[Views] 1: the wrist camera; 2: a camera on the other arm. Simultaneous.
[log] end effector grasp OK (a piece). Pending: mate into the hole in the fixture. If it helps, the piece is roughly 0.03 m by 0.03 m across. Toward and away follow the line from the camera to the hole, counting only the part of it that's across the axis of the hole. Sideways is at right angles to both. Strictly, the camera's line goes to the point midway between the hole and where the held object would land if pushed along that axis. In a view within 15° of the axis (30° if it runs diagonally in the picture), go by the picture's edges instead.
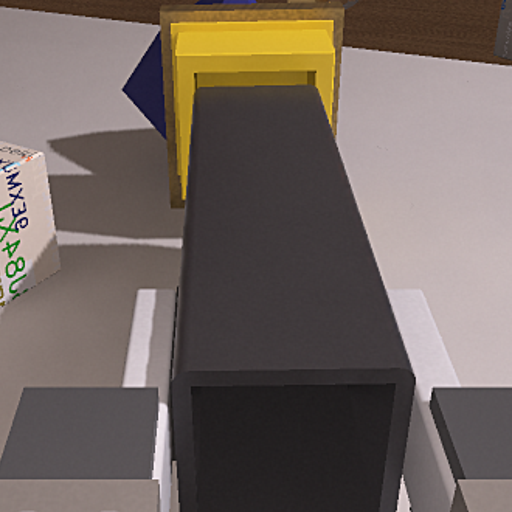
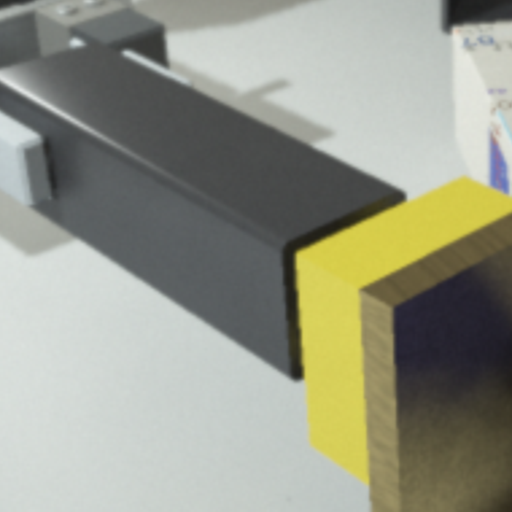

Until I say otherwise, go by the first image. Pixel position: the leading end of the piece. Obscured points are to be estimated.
(255, 145)

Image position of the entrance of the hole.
(254, 129)

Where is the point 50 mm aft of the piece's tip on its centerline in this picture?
(266, 243)

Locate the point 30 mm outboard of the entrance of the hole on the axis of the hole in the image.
(260, 177)

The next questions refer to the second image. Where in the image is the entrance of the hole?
(386, 306)

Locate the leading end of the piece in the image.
(349, 284)

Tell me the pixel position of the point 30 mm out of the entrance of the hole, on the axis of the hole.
(285, 248)

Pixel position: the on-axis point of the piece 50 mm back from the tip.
(195, 197)

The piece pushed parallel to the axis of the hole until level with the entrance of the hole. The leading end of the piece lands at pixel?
(387, 306)

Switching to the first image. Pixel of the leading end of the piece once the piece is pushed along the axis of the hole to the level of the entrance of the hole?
(254, 129)

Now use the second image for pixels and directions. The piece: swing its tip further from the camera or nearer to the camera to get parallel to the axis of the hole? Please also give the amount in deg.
0°

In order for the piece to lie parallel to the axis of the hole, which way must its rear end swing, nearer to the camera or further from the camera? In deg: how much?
0°

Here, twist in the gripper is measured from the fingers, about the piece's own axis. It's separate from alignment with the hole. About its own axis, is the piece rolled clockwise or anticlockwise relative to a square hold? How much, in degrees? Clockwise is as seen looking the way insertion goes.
anticlockwise, 1°

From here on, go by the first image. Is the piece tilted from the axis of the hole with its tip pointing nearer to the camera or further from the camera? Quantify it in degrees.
0°

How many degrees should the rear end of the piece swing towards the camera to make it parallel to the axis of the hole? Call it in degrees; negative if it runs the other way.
0
